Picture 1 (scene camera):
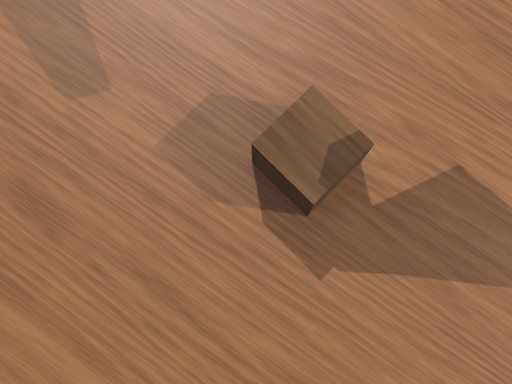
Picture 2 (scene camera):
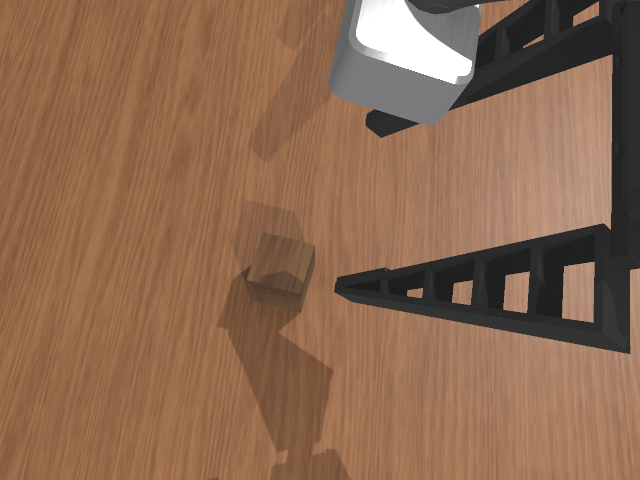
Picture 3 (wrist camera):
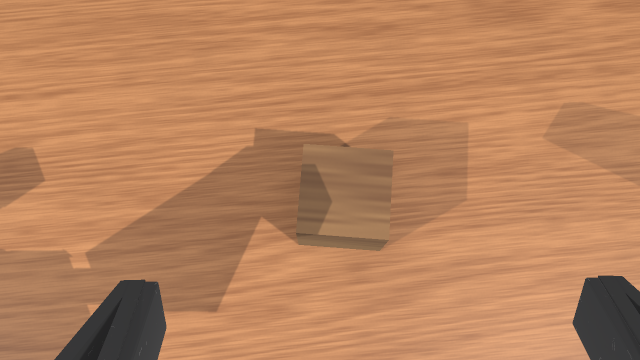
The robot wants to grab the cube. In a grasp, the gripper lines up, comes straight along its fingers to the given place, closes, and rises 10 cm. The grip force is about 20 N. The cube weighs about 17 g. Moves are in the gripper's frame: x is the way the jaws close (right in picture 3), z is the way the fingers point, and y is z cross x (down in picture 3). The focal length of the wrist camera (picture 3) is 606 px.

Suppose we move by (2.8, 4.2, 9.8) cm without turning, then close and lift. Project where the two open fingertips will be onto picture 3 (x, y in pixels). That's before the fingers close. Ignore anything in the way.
(314, 199) and (527, 197)

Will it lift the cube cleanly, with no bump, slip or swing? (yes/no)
no

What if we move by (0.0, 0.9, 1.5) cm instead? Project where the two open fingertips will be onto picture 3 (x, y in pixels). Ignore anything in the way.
(183, 285) and (543, 281)

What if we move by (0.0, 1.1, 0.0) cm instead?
(171, 346) and (565, 342)
